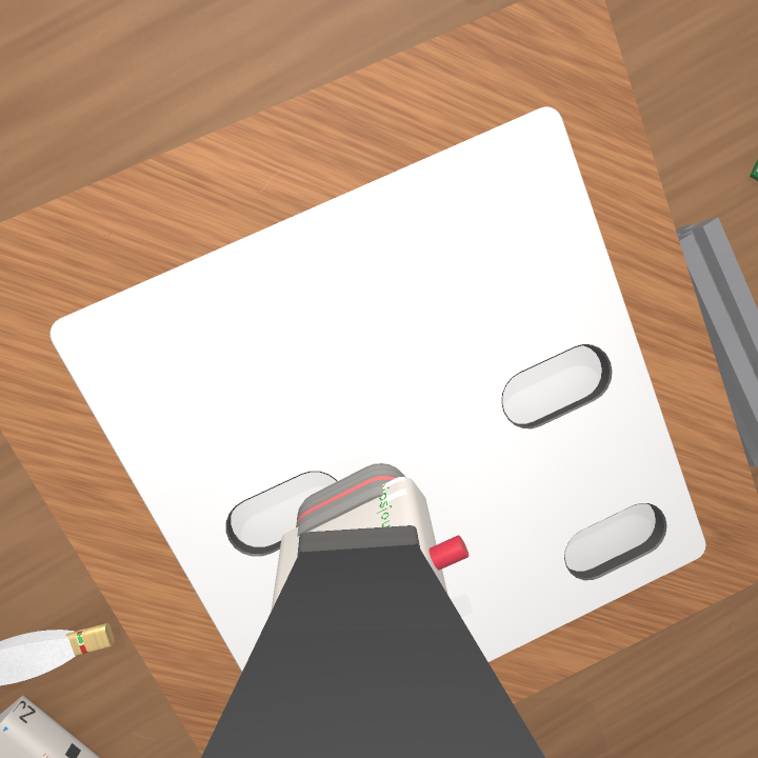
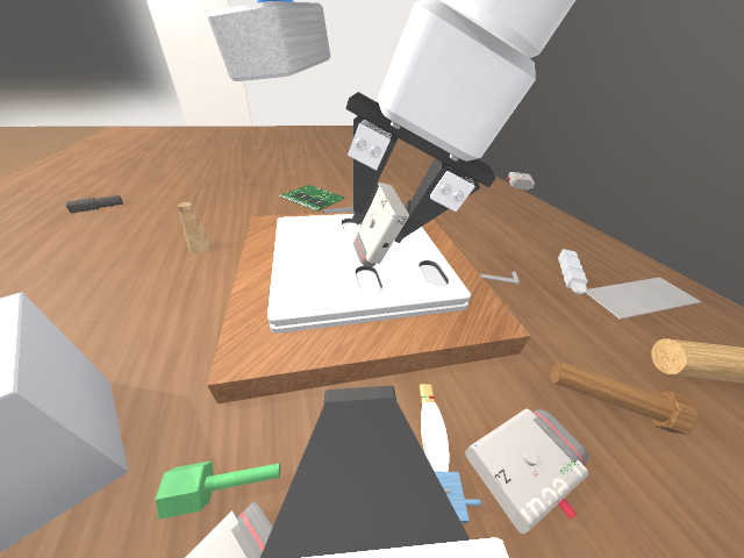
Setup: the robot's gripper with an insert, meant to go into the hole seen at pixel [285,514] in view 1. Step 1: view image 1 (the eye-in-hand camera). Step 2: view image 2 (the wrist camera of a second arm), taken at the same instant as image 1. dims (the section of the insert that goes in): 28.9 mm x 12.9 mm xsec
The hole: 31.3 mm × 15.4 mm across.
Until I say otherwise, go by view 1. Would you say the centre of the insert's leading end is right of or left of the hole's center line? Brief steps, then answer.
Tip at [352, 496], hole at [285, 514]
Gap along the axis ≈ 9.1 mm
Pushed straight in, it lands at [350, 483]
Its miss has a component of 62.3 px right
Scale that way ≈ 3.84 px/mm
Offset = 62.3 / 3.84 = 16.2 mm
Answer: Right
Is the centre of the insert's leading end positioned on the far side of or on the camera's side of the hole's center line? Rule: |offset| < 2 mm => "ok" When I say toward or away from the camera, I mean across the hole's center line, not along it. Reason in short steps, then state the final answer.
View 1: tip at [352, 496], hole at [285, 514]
View 2: tip at [363, 253], hole at [368, 278]
Let g be the gap along the axis, d the offset away from view 1's camera, and s the offset to the right in view 1
s ≈ 16.2 mm
In view 1 it looks -6.7 mm out along the axis: 0.41 g + 0.9 d - 0.14 s = -6.7
In view 2 it looks 18.3 mm out along the axis: 0.78 g - 0.16 d + 0.6 s = 18.3
Solving: g = 9.1 mm, d = -9.1 mm
Answer: Camera's side
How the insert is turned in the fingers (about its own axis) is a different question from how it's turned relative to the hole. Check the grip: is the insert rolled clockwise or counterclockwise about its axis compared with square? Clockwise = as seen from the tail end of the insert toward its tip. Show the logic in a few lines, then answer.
Across its tip, its midline runs from [306, 519] to [400, 472]
Square in the fingers, that would run from [296, 500] to [407, 493]
So it's rolled about 30° counterclockwise
Answer: Counterclockwise
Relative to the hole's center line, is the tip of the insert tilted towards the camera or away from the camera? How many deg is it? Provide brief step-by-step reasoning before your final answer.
If it were straight, the insert would be seen about 22° from end-on
It's seen about 44° from end-on
Its tail end leans 44 - 22 = 22° away from the camera, so its tip points towards the camera
Answer: Towards, 22°
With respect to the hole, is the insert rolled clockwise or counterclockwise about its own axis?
Counterclockwise
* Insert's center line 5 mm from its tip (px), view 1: [352, 512]
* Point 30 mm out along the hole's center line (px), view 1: [270, 579]
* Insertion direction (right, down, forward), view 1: [-0.11, -0.13, 0.99]
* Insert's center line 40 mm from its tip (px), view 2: [387, 210]
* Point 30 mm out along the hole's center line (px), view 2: [370, 242]
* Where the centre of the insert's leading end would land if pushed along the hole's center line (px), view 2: [363, 263]
